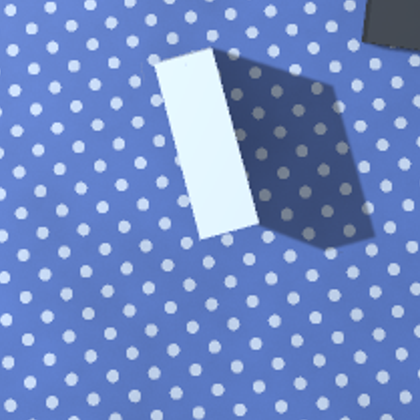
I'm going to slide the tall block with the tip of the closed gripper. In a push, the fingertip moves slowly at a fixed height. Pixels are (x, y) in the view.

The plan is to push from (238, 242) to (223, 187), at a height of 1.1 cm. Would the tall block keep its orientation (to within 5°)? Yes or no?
Yes
